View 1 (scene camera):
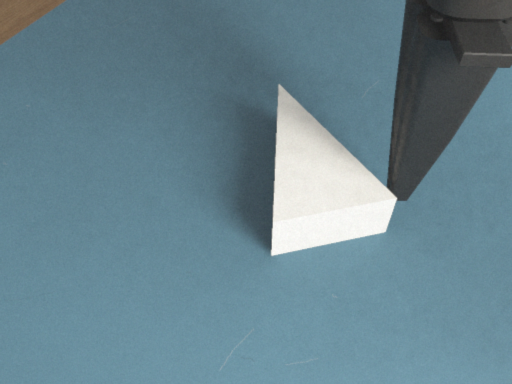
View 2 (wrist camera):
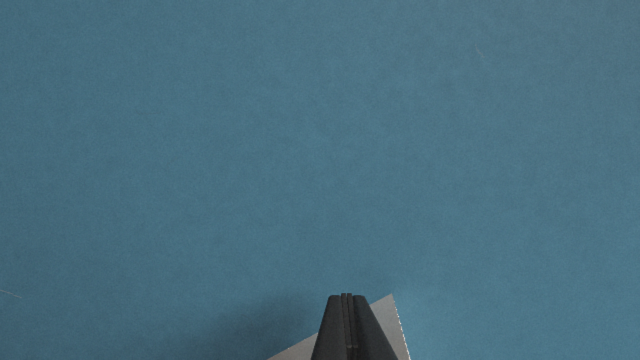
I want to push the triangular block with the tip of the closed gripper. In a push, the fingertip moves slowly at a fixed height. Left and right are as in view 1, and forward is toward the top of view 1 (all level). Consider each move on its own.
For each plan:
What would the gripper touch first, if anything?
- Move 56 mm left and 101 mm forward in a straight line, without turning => Nothing
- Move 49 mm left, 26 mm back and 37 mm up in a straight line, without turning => The triangular block
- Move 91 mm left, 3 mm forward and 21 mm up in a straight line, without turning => The triangular block
